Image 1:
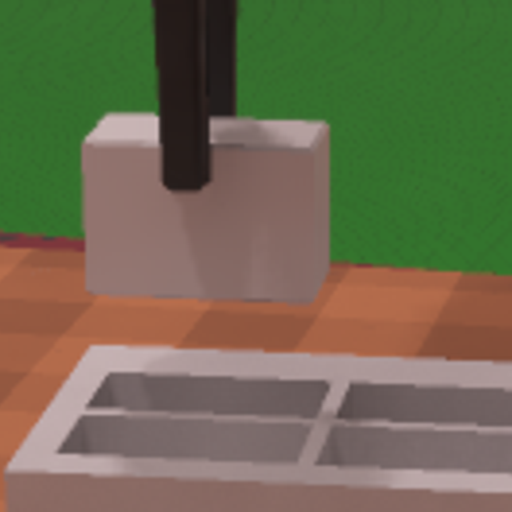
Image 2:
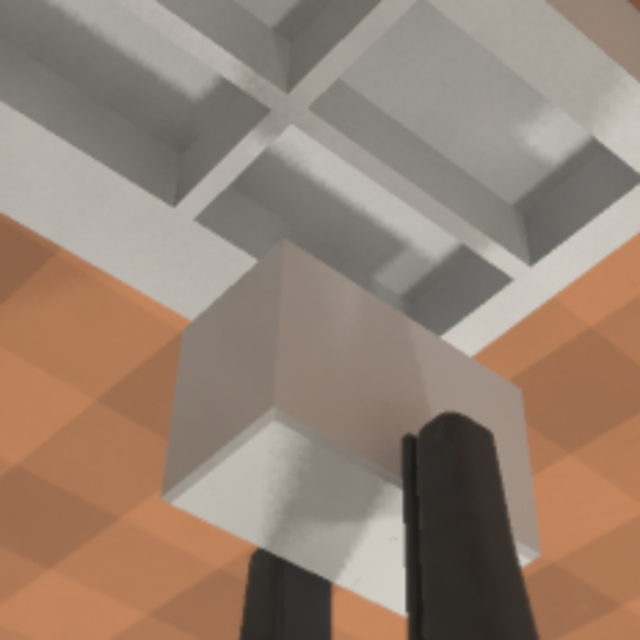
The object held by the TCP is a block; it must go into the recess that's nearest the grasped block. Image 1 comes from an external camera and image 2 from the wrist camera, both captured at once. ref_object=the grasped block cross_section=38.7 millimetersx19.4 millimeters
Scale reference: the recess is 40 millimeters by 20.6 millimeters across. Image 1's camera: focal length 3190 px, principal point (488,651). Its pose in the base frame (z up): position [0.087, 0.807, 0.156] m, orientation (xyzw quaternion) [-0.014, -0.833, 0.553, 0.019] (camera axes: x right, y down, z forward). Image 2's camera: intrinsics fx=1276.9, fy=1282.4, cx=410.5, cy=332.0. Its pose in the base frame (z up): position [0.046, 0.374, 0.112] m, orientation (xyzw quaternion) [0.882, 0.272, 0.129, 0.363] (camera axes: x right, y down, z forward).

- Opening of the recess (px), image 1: (210,394)
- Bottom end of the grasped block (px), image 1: (209,285)
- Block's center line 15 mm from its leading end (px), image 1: (208,199)
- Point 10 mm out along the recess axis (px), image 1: (209,339)
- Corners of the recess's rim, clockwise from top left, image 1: (109,371), (333,381), (316,418), (84,408)
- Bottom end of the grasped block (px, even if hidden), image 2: (357,355)
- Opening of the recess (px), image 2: (358,250)
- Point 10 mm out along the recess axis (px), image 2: (358,302)
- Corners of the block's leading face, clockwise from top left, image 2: (193,324), (285,240), (511,385), (417,452)
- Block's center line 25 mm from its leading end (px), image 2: (357,518)
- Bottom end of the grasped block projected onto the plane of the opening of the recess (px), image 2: (357,250)
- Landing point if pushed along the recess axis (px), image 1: (211,394)
